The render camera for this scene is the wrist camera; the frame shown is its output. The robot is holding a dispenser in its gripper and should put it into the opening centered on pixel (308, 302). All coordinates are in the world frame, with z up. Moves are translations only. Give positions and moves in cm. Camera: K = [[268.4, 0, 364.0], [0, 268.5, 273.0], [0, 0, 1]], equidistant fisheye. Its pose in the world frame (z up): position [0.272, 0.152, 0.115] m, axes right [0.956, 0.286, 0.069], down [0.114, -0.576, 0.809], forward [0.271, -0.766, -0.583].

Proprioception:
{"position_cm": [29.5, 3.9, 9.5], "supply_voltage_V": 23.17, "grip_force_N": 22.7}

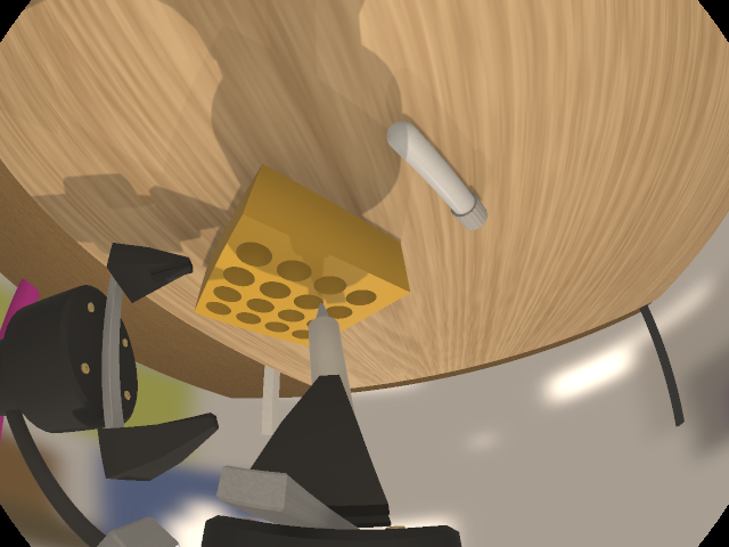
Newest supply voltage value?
23.17 V
